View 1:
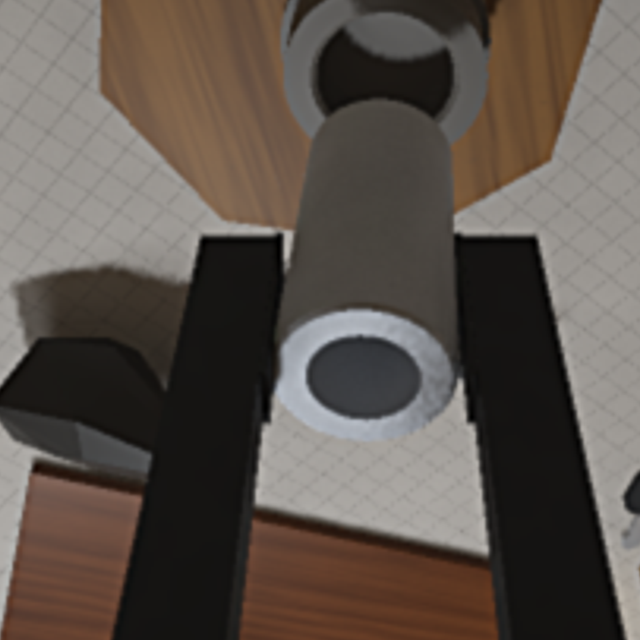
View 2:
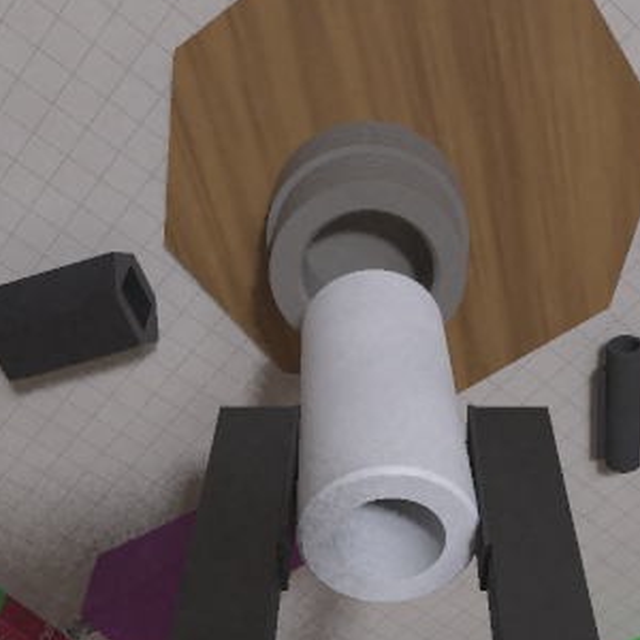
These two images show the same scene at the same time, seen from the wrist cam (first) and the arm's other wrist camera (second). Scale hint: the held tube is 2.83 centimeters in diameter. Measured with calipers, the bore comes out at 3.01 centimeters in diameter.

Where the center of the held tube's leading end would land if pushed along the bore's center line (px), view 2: (371, 263)
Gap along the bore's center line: 29 mm
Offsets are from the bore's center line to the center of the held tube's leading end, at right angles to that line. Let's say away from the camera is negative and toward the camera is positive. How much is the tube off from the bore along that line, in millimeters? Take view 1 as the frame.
-3 mm
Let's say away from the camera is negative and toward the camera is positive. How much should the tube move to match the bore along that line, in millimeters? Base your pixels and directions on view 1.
+3 mm
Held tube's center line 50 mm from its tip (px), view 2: (385, 495)
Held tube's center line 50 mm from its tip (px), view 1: (367, 331)
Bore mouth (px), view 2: (368, 275)
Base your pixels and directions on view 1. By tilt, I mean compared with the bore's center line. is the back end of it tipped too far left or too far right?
left
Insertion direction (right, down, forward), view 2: [-0.02, -0.58, 0.81]
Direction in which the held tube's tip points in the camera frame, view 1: [0.05, -0.58, 0.81]
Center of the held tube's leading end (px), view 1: (380, 163)
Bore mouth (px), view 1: (385, 80)
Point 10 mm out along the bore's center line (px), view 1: (385, 102)
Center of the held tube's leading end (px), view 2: (372, 332)
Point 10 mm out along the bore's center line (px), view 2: (368, 298)
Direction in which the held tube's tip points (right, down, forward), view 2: [-0.05, -0.58, 0.81]
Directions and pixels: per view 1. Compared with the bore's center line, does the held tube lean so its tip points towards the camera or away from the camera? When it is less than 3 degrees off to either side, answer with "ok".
ok
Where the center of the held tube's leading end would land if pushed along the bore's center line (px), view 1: (381, 92)
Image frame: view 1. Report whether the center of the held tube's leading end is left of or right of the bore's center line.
Left
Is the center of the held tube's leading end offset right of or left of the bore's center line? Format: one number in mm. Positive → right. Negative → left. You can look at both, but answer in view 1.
-1
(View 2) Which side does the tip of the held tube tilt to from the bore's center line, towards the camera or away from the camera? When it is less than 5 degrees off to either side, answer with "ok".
ok
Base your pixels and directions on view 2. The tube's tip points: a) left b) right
a
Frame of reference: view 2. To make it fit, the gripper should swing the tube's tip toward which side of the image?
Right
